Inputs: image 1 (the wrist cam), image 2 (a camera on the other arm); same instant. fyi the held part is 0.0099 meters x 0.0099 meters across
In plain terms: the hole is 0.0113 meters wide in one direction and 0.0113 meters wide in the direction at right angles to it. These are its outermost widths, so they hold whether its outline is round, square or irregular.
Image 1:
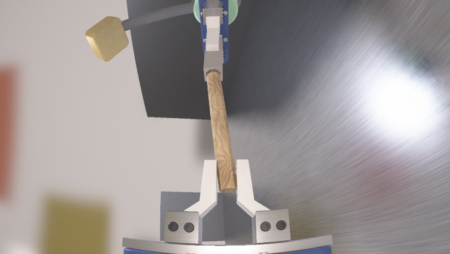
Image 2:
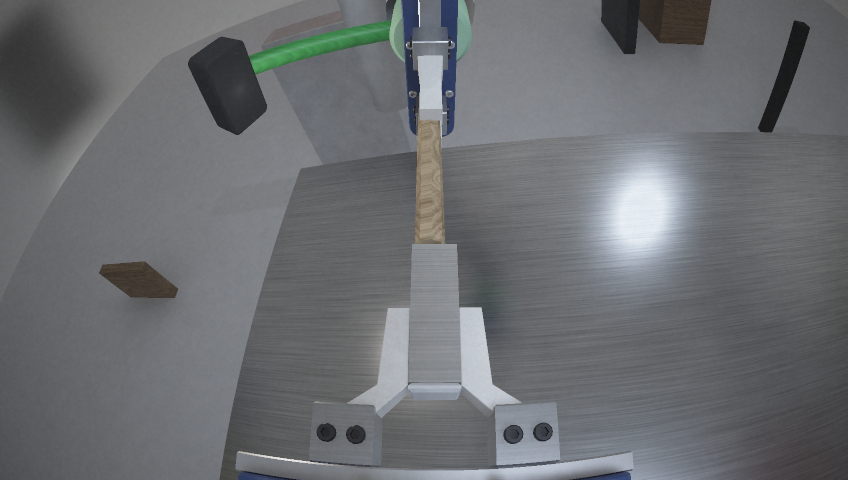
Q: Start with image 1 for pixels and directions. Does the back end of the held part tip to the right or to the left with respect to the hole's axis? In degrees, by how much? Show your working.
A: Tip at (213, 76)
50 mm back along its center line: (220, 130)
If it were straight, that would be at (211, 131)
The difference has a component of 9.2 px to the right
At about 1.58 px/mm, that's 9.2 / 1.58 = 5.8 mm
Its back end leans asin(5.8 / 50) = 7° that way, so its tip points to the left
Answer: 7° right
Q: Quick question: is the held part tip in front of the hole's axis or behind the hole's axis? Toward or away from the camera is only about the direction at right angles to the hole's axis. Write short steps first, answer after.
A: Image 1: tip at (213, 76), hole at (213, 74)
Image 2: tip at (430, 247), hole at (434, 255)
Let g be the gap along the axis, d the offset away from image 1's camera, and s the offset to the right in image 1
s ≈ 0.0 mm
In image 1 it looks 1.1 mm out along the axis: 0.69 g + 0.72 d = 1.1
In image 2 it looks -1.5 mm across the axis (right is positive): 1.0 d + 0.08 s = -1.5
Solving: g = 3.2 mm, d = -1.5 mm
Answer: In front
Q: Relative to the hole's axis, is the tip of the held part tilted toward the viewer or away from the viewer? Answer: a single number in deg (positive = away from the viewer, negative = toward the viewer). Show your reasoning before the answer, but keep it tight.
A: If it were straight, the held part would be seen about 44° from end-on
It's seen about 44° from end-on
Its back end leans 44 - 44 = 0°
Answer: 0
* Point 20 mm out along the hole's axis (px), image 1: (212, 93)
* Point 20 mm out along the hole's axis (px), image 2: (434, 208)
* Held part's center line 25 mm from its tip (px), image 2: (429, 196)
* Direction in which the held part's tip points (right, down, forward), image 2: [0.00, 0.77, -0.64]
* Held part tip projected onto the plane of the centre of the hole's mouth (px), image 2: (430, 255)
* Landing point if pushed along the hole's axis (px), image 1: (213, 73)
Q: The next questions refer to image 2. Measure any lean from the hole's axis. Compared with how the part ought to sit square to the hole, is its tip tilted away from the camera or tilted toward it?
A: Toward it
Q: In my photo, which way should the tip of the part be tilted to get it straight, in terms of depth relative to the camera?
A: Away from the camera
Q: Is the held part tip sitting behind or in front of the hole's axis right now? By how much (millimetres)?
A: 0.2 mm behind
